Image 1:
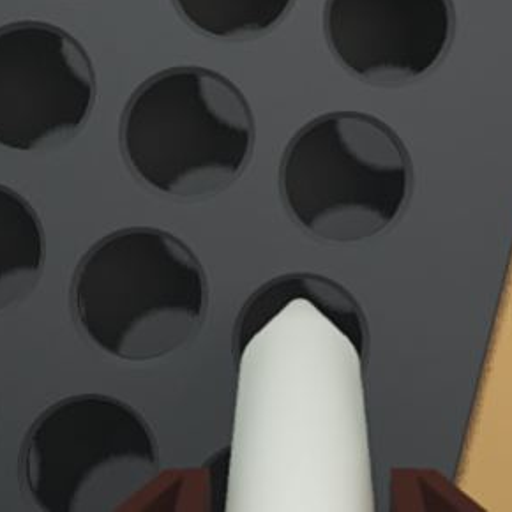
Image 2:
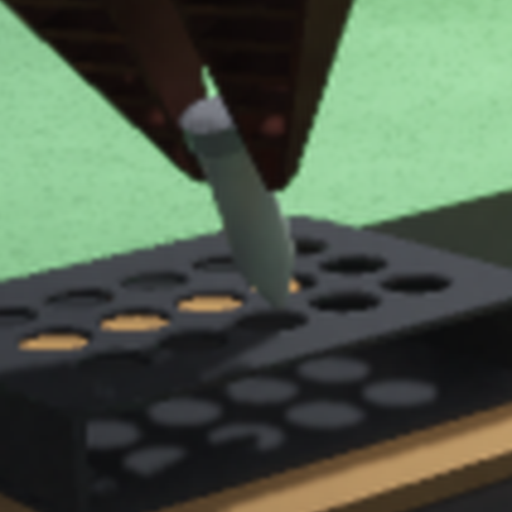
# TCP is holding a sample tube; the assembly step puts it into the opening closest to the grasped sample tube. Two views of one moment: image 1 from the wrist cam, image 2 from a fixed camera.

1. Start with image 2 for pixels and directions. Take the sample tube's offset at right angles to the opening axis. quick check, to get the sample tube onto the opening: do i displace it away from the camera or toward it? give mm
toward the camera, 3.6 mm
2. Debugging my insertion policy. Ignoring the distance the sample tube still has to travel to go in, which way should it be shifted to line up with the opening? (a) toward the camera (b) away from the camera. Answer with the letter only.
a
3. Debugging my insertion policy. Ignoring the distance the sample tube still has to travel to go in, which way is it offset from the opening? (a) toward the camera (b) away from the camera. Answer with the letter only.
b
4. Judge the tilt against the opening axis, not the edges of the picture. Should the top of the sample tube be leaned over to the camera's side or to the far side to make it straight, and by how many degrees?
To the far side, 17 degrees.
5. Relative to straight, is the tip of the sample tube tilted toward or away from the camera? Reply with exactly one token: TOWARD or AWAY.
AWAY
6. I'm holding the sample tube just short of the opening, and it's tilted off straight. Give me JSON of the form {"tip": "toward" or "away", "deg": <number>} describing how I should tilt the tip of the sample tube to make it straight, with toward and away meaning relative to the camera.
{"tip": "toward", "deg": 17}
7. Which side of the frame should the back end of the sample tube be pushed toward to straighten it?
Right
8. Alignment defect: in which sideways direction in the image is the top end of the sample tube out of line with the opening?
Left
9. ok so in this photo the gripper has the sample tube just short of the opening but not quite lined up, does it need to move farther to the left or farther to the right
farther to the left
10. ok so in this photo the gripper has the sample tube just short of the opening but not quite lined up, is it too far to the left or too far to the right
too far to the right
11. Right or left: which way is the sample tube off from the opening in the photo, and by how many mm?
Right, 2.3 mm
